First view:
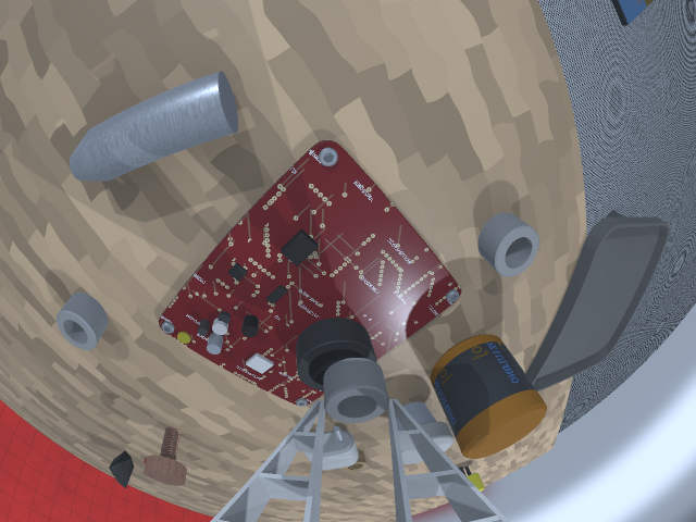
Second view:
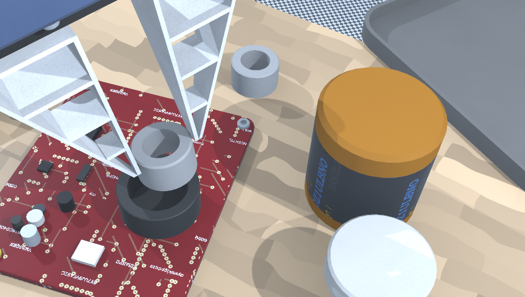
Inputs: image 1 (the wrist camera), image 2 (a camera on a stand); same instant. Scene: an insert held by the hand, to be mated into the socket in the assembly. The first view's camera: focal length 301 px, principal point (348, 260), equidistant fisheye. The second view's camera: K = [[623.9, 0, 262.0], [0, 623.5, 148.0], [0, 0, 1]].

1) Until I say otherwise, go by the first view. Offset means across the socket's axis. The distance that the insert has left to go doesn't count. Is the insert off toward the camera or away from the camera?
toward the camera
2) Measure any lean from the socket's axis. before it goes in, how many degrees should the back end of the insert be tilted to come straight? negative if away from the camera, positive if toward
-4°
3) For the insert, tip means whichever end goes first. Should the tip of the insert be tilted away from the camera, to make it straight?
No
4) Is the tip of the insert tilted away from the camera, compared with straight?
Yes
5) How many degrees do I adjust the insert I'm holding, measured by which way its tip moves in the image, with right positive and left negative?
-4°
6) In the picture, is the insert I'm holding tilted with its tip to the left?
No
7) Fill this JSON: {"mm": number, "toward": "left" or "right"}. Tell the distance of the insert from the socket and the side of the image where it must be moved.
{"mm": 5.8, "toward": "left"}
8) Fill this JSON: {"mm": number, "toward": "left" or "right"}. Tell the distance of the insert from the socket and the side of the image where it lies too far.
{"mm": 5.8, "toward": "right"}
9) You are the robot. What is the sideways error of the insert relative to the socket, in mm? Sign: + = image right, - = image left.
+5.8 mm
